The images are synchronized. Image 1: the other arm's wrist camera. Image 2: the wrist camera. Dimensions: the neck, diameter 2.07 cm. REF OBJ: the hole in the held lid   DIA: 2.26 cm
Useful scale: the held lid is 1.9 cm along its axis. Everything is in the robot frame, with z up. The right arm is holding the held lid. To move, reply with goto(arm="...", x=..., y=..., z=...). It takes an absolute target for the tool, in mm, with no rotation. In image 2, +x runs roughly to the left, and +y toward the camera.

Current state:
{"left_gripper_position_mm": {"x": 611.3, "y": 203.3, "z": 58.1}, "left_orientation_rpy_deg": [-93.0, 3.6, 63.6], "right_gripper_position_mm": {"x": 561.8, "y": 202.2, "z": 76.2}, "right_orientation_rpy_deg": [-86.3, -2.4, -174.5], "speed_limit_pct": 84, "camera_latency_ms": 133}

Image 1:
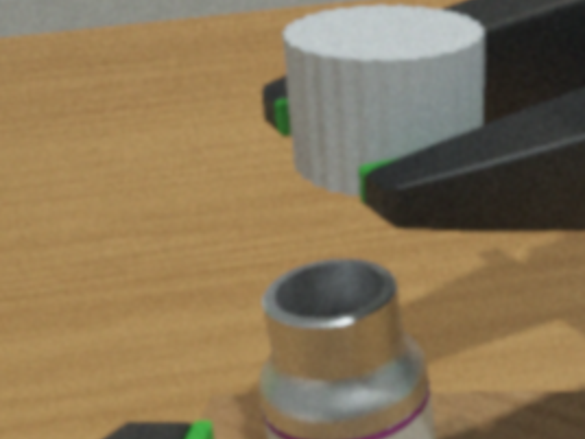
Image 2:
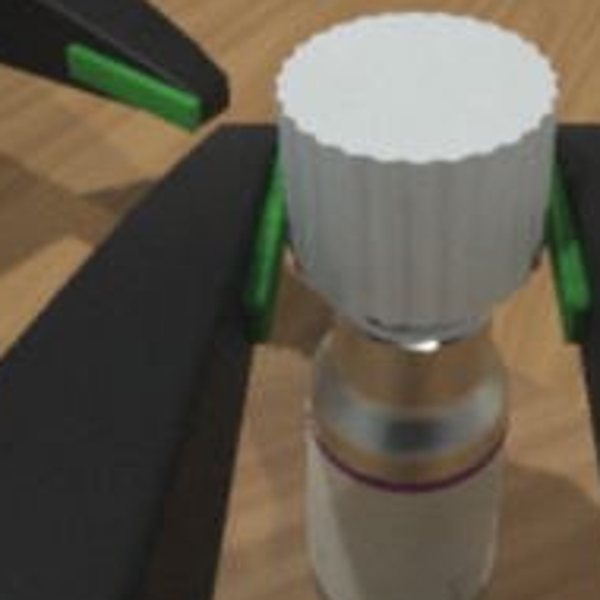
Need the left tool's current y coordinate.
203.3

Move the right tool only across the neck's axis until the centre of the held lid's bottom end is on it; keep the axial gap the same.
goto(arm="right", x=562.6, y=190.0, z=76.2)

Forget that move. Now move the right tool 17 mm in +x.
goto(arm="right", x=578.8, y=202.2, z=76.2)
